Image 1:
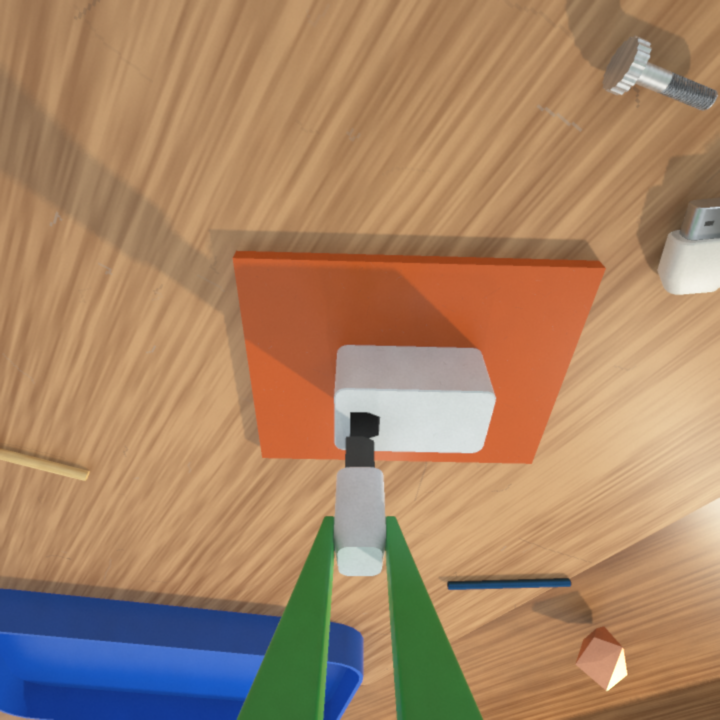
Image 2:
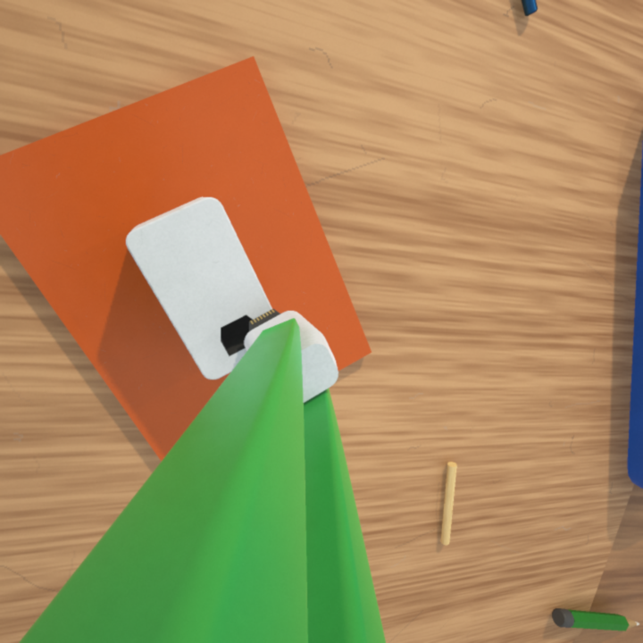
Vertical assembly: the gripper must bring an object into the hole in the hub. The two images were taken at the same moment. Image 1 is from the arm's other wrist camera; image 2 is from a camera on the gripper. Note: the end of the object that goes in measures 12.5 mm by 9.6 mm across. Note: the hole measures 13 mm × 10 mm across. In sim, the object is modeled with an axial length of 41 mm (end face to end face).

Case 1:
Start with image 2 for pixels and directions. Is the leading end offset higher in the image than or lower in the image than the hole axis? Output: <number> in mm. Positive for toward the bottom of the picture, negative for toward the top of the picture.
-2.2
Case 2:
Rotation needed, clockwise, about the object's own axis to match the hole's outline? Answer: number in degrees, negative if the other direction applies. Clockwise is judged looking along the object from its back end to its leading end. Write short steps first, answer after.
Across its leading end, its midline runs from (250, 336) to (284, 317)
Matched to the hole, that would run from (250, 336) to (284, 318)
So it's rolled about 2° anticlockwise
Final answer: 2
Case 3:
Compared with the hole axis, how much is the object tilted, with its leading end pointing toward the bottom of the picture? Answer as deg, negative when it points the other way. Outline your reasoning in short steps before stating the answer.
Leading end at (267, 327)
30 mm back along its center line: (292, 359)
If it were straight, that would be at (292, 359)
The difference has a component of 0.3 px toward the top of the picture
At about 3.62 px/mm, that's 0.3 / 3.62 = 0.1 mm
Its back end leans asin(0.1 / 30) = 0° that way
Final answer: 0
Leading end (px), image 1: (360, 448)
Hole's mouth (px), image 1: (364, 425)
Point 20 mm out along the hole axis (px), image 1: (365, 473)
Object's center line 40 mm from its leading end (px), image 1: (360, 557)
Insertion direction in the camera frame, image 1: [0.00, -0.62, 0.79]
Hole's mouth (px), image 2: (240, 334)
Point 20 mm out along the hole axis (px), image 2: (251, 355)
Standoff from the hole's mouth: 2.3 mm
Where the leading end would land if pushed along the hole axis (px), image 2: (266, 325)
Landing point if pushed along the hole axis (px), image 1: (360, 443)
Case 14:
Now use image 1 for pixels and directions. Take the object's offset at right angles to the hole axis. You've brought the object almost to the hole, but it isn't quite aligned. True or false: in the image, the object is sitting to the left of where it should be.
True
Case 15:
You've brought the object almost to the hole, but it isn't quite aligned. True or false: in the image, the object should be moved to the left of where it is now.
False
